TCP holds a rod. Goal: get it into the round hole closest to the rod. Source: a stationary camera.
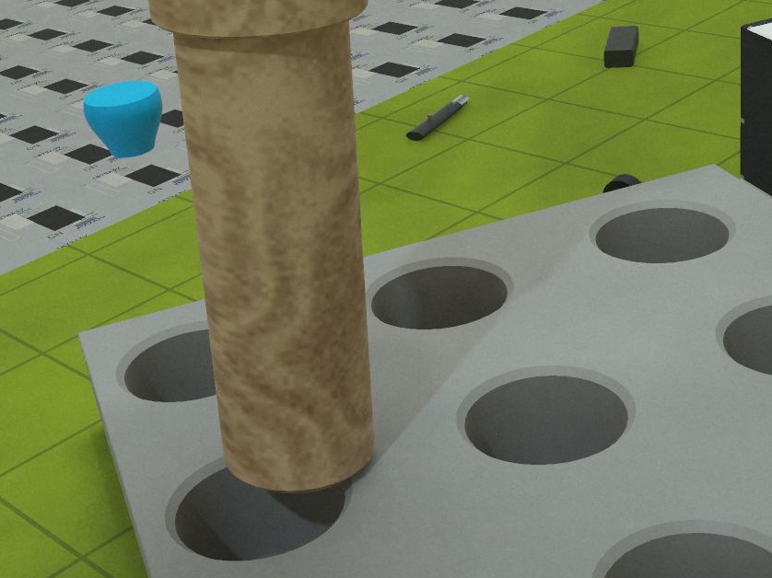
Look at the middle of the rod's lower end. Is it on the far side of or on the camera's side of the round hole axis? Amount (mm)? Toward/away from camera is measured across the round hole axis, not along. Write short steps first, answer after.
Bottom at [300, 456], round hole at [258, 499]
Gap along the axis ≈ 1.3 mm
Pushed straight in, it lands at [301, 461]
Its miss has a component of 28.3 px away from the camera
Scale that way ≈ 2.83 px/mm
Offset = 28.3 / 2.83 = 10.0 mm
Answer: far side, 10.0 mm
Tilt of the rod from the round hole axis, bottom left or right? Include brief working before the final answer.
Bottom at [300, 456]
50 mm back along its center line: [279, 232]
If it were straight, that would be at [258, 238]
The difference has a component of 22.2 px right
At about 5.34 px/mm, that's 22.2 / 5.34 = 4.2 mm
Its tail end leans asin(4.2 / 50) = 5° that way, so its bottom points left
Answer: left
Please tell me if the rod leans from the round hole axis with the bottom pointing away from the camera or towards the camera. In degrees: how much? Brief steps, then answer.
Bottom at [300, 456]
50 mm back along its center line: [279, 232]
If it were straight, that would be at [258, 238]
The difference has a component of 2.6 px away from the camera
At about 2.21 px/mm, that's 2.6 / 2.21 = 1.2 mm
Its tail end leans asin(1.2 / 50) = 1° that way, so its bottom points towards the camera
Answer: towards, 1°
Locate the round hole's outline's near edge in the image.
[267, 551]
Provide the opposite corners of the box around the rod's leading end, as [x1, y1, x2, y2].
[235, 422, 364, 493]
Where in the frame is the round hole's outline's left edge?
[173, 517]
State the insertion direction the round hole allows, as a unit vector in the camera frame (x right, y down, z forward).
[0.12, 0.87, 0.48]
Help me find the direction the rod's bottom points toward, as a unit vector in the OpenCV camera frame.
[0.04, 0.89, 0.45]
